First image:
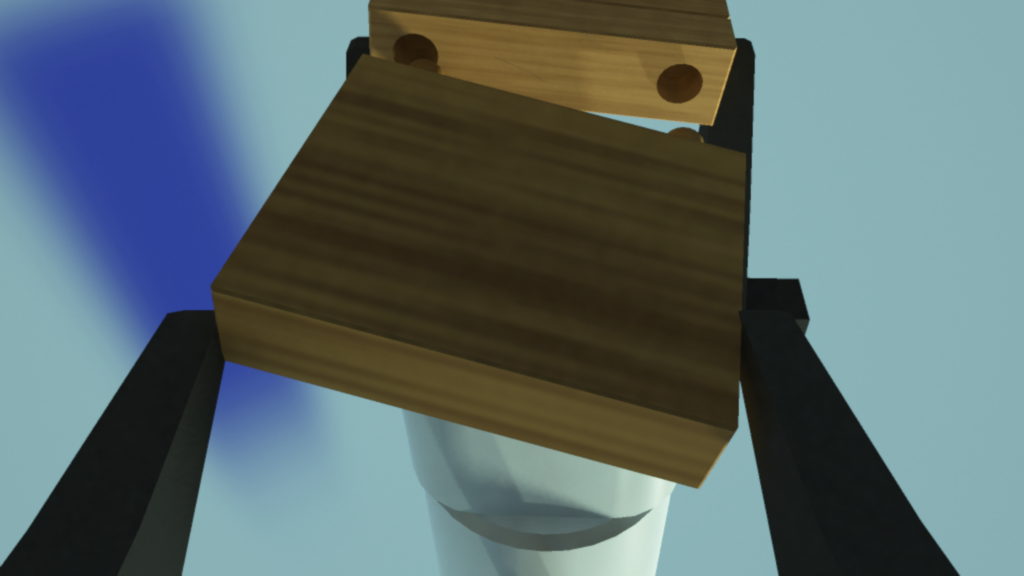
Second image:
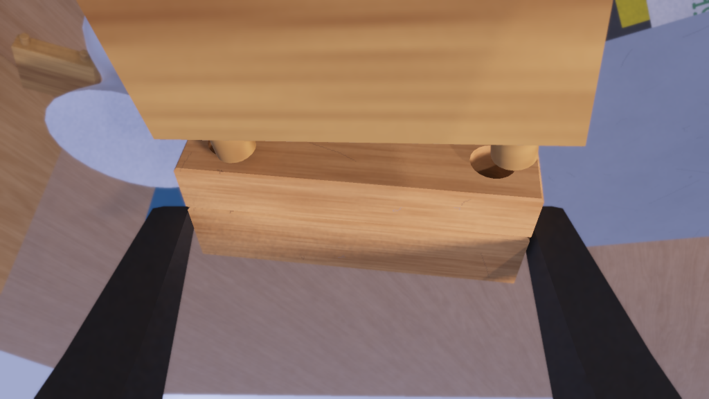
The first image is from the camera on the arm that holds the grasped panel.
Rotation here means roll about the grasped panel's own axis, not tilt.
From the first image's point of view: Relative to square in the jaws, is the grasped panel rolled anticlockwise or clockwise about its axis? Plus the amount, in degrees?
Clockwise, 8°

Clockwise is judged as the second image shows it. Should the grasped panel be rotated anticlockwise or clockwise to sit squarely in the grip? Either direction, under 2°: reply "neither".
Anticlockwise
